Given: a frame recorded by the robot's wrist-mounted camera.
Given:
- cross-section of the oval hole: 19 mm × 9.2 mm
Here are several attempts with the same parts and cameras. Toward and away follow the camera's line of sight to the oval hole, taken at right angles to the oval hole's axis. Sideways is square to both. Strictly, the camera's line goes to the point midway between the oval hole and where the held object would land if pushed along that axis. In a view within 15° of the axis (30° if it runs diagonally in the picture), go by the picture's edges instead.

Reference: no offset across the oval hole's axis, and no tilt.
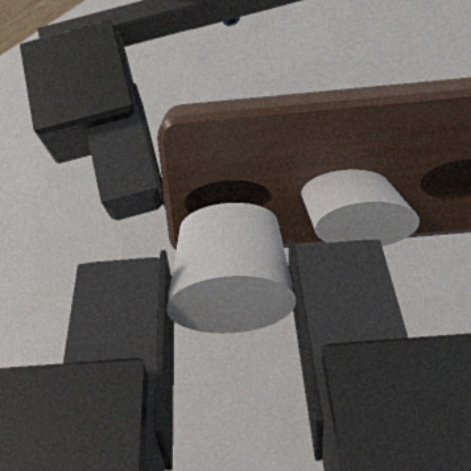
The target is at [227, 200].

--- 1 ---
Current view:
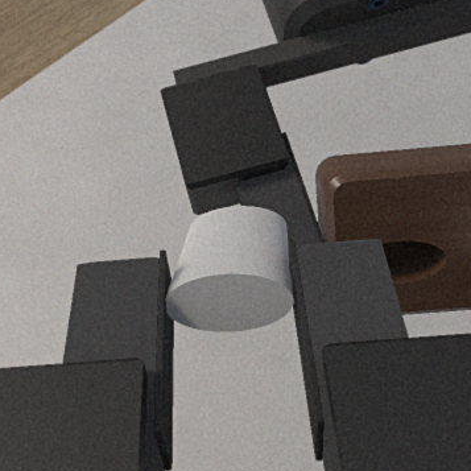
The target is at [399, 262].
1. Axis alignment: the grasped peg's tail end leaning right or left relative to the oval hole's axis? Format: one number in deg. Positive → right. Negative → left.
-3
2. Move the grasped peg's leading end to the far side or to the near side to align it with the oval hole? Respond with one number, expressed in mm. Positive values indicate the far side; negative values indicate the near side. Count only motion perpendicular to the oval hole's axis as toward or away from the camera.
+20
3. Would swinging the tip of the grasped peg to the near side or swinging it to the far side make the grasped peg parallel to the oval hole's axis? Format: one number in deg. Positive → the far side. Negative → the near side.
-3

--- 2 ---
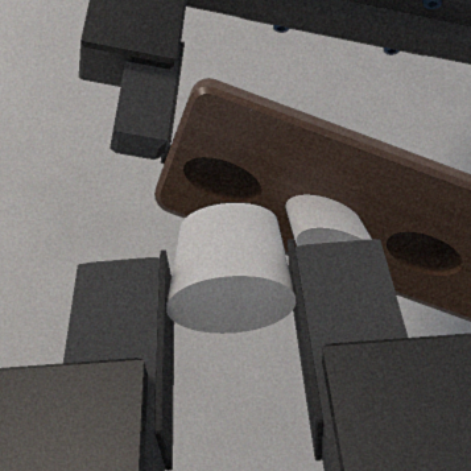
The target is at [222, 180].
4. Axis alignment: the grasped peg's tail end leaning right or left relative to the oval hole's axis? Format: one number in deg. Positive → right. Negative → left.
0
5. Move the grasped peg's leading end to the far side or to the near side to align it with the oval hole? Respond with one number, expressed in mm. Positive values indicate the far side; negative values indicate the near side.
-2
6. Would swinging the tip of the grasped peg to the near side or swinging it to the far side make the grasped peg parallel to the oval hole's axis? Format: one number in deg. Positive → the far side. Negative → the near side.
0

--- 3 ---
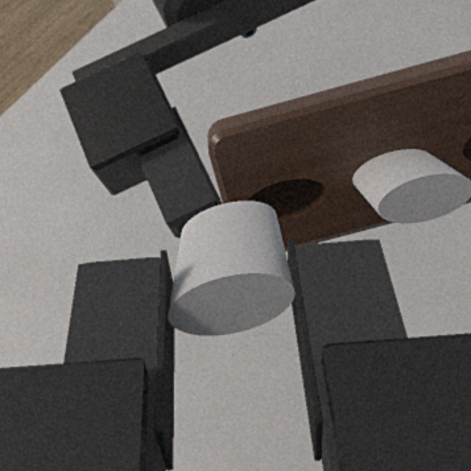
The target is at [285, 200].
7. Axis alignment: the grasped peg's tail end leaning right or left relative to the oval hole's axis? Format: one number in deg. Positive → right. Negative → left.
-2
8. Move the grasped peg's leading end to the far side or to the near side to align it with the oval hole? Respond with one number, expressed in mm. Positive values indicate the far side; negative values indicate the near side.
+6
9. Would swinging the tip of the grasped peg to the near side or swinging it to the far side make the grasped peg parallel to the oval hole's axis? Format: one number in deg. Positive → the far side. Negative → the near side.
+1

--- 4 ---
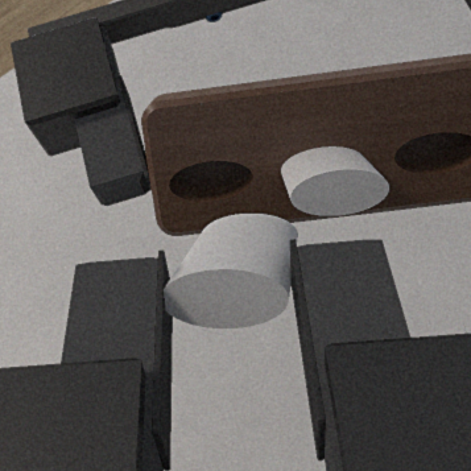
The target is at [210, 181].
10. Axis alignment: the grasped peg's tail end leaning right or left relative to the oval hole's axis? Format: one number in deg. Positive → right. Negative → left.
-8
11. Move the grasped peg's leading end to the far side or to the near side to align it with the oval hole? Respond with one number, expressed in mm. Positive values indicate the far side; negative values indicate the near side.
-5
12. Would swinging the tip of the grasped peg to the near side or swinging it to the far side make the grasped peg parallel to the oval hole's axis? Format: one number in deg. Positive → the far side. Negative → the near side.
-3
